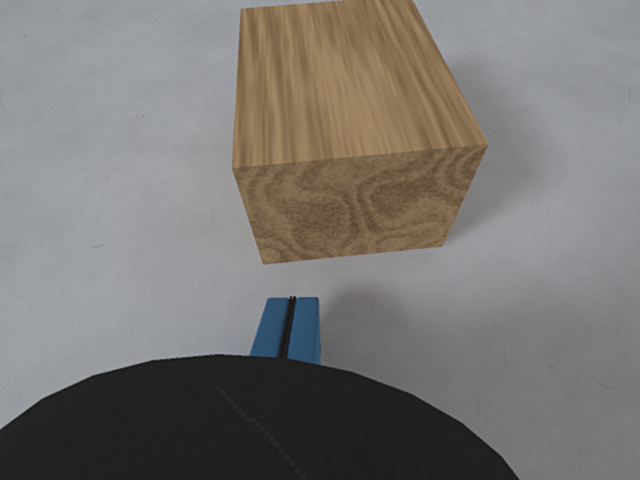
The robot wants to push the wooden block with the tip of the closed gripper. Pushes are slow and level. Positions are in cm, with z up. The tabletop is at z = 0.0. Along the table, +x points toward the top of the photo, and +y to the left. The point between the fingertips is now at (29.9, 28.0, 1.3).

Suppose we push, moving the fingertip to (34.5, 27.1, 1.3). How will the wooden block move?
It slides along with almost no turn.
